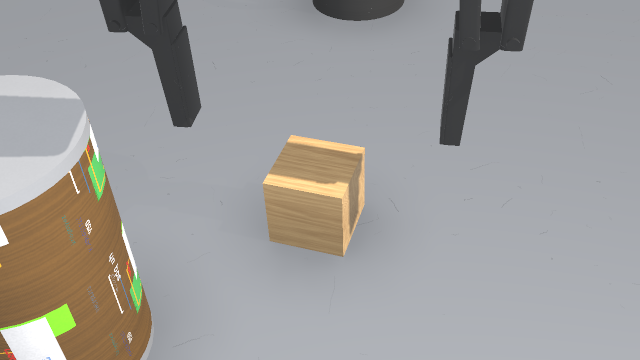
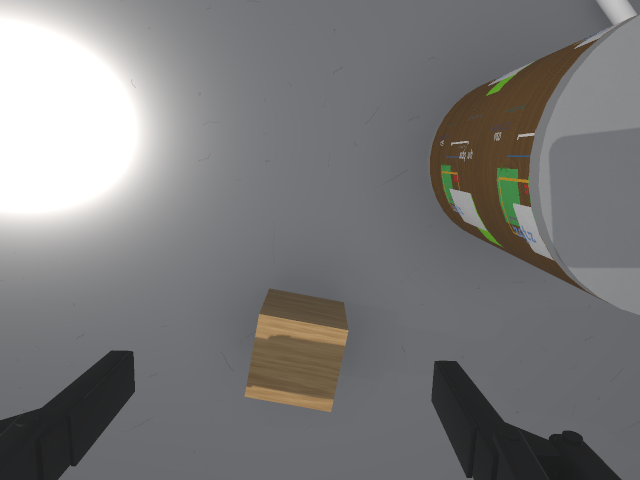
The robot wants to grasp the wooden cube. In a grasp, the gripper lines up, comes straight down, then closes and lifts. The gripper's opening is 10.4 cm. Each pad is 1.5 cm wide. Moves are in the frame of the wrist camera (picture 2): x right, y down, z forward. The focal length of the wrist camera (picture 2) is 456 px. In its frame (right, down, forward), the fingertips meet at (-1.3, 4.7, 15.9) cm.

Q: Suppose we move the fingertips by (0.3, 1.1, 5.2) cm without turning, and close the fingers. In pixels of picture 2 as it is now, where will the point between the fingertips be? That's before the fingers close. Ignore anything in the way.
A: (298, 366)

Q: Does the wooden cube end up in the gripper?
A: Yes.

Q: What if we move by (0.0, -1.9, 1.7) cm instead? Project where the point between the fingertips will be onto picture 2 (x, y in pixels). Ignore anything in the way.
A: (287, 312)

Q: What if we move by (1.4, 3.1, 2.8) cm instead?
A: (323, 430)

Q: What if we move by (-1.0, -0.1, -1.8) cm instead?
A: (248, 390)

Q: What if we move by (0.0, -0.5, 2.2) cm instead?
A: (288, 348)

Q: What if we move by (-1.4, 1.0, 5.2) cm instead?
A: (261, 364)

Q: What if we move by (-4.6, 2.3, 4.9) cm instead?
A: (192, 393)

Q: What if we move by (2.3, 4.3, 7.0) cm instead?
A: (341, 420)
